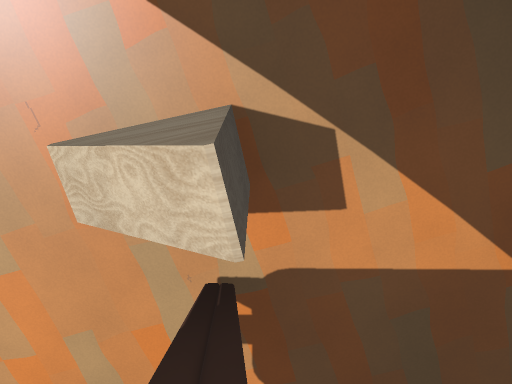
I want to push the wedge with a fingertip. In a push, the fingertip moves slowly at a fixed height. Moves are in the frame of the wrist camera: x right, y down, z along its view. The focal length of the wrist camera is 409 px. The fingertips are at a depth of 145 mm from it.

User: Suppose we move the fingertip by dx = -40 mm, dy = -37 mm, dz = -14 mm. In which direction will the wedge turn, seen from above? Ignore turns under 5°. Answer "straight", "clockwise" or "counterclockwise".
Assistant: clockwise

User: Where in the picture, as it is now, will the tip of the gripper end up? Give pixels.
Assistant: [90, 183]

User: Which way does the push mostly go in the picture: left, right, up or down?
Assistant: left

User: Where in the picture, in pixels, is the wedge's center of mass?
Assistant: [166, 175]

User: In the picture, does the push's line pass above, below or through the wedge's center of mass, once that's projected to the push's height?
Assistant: Below it
